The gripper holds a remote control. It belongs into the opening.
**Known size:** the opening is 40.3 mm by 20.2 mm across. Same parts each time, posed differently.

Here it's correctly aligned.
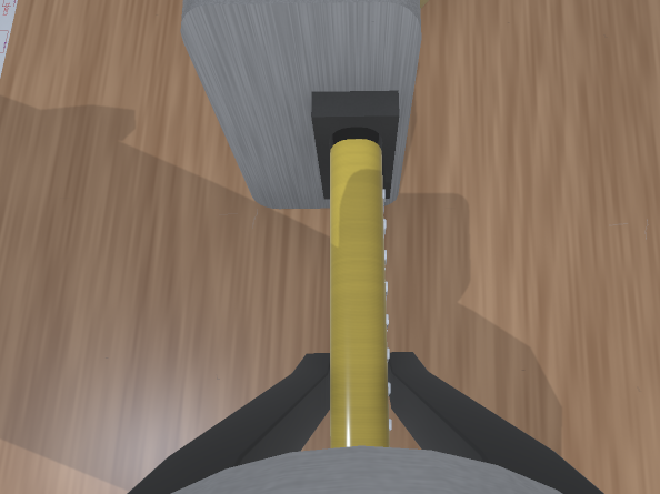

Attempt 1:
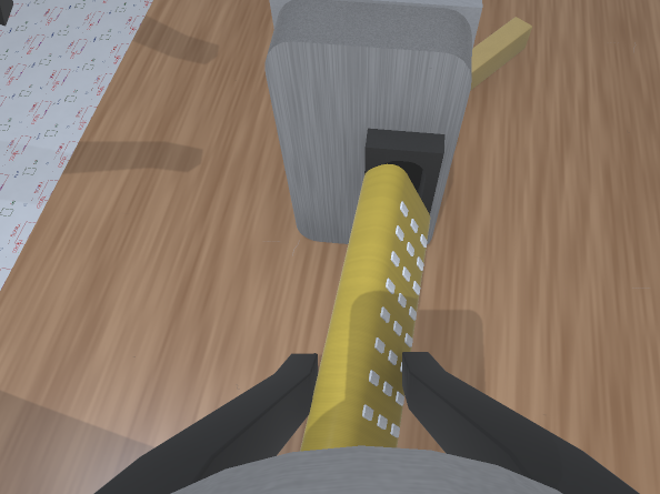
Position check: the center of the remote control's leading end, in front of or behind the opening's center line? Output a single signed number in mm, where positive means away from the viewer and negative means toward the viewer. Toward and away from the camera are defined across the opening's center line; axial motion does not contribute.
0
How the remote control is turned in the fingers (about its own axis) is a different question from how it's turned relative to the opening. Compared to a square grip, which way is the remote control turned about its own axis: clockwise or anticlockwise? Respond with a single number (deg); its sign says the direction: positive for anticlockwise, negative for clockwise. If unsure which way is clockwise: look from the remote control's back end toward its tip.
30
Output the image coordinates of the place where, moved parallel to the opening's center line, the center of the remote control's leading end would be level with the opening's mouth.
(398,197)

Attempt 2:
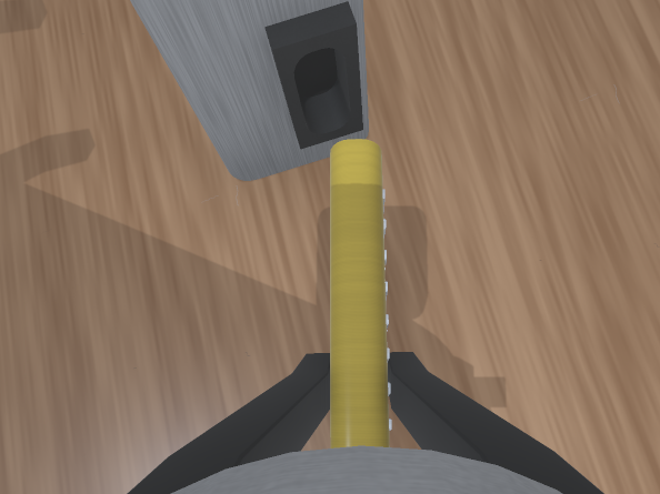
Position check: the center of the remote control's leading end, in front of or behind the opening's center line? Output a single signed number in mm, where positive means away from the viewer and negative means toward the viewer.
7
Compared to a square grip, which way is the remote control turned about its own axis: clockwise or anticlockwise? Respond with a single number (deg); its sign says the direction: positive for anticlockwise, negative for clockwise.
0
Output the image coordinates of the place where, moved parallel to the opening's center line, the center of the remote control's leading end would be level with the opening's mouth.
(333,106)

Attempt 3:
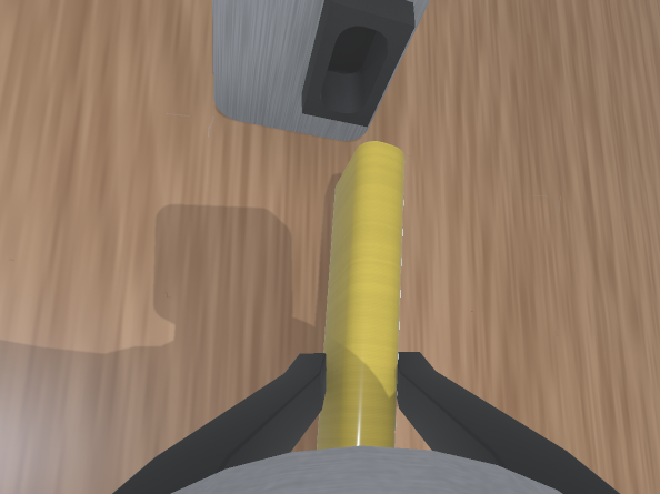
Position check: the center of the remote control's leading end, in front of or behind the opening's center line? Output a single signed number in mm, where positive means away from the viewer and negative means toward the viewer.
11
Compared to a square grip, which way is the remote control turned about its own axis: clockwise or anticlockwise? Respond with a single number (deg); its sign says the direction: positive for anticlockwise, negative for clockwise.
-21
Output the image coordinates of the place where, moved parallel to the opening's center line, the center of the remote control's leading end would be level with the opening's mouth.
(363,95)

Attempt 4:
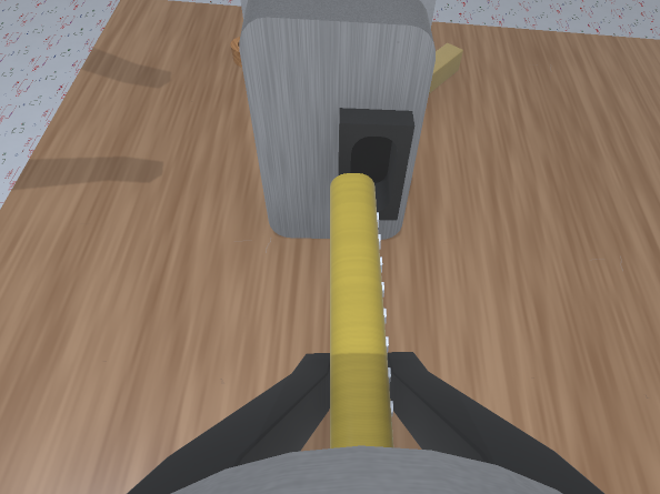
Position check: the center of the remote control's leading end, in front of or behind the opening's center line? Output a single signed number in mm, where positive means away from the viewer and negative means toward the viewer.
6
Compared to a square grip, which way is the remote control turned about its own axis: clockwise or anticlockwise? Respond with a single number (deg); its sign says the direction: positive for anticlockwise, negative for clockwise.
0
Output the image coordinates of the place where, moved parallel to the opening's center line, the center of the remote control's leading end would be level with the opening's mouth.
(352,189)

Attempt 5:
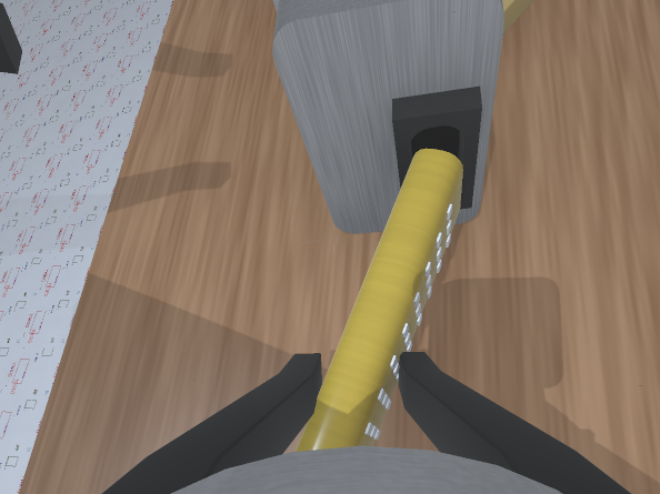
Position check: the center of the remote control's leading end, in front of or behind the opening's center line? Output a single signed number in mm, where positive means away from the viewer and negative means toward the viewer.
3
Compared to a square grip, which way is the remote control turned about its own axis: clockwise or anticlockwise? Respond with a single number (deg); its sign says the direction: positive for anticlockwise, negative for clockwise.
11
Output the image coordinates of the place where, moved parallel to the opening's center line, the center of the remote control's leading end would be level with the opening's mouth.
(437,175)
